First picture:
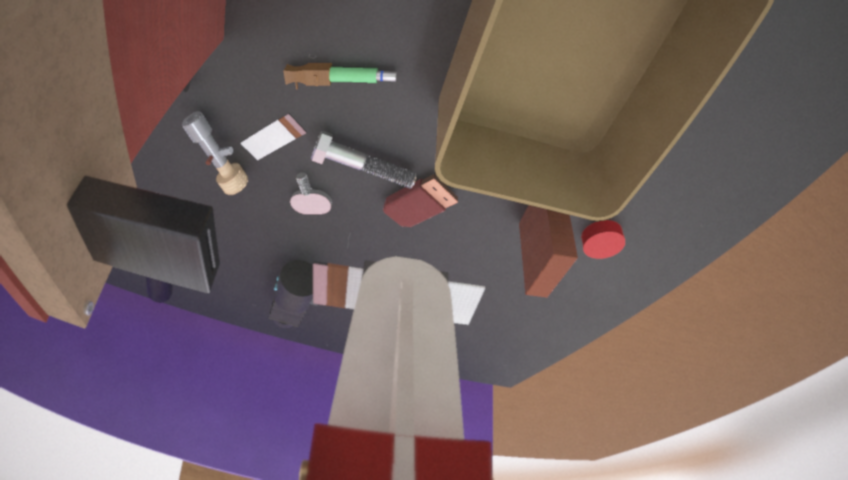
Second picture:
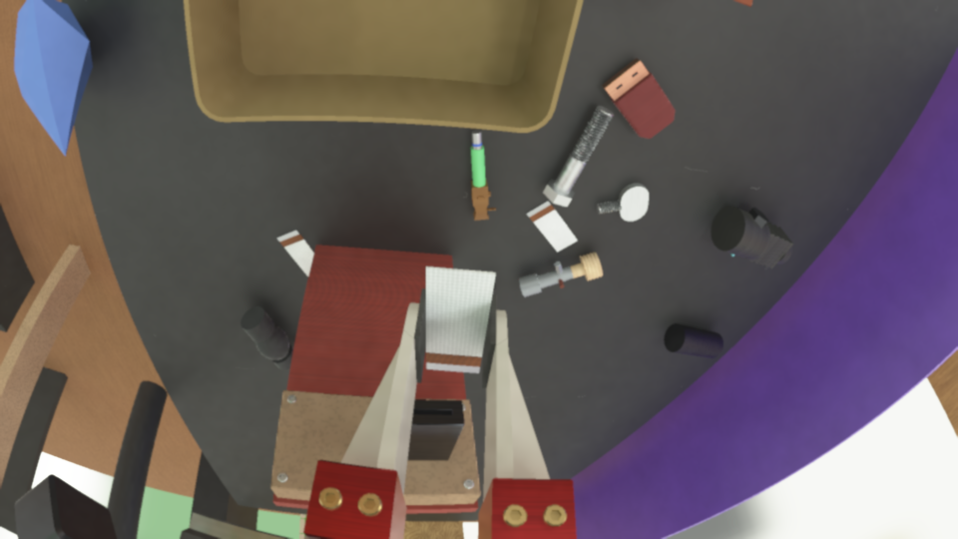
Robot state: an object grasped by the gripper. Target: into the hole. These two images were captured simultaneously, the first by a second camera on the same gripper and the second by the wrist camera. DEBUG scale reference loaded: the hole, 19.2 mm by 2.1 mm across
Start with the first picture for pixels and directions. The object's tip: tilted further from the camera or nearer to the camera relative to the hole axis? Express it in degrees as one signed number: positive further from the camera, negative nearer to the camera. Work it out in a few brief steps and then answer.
If it were straight, the object would be seen about 89° from end-on
It's seen about 83° from end-on
Its rear end leans 89 - 83 = 6° nearer to the camera, so its tip points further from the camera
=> 6
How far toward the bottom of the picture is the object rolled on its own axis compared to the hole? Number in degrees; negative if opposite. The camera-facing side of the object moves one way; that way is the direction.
-8
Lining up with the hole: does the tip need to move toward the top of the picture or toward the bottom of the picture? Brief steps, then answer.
Tip at (313, 283), hole at (210, 252)
Gap along the axis ≈ 31.1 mm
Pushed straight in, it lands at (213, 259)
Its miss has a component of 5.4 px toward the bottom of the picture
Scale that way ≈ 3.46 px/mm
Offset = 5.4 / 3.46 = 1.6 mm
=> Up
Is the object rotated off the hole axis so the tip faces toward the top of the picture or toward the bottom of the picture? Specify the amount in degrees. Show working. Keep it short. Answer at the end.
Tip at (313, 283)
30 mm back along its center line: (414, 298)
If it were straight, that would be at (412, 304)
The difference has a component of 6.4 px toward the top of the picture
At about 3.35 px/mm, that's 6.4 / 3.35 = 1.9 mm
Its rear end leans asin(1.9 / 30) = 4° that way, so its tip points toward the bottom of the picture
=> 4 deg down
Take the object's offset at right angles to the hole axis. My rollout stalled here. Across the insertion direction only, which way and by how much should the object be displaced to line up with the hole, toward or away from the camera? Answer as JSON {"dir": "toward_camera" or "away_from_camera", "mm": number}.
{"dir": "toward_camera", "mm": 4.7}
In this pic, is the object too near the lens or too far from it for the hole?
Too far
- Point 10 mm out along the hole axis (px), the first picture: (243, 260)
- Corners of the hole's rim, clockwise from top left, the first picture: (208, 229), (214, 267), (212, 273), (206, 236)
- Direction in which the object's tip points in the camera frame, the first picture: [-0.98, -0.15, -0.11]
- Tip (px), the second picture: (452, 369)
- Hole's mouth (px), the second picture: (428, 411)
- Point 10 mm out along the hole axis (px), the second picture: (431, 400)
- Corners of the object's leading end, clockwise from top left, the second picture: (426, 366), (479, 370), (478, 373), (426, 368)
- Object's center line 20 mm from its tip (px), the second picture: (455, 335)
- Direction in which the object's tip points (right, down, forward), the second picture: [-0.09, 0.71, 0.70]
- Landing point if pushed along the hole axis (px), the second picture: (440, 409)
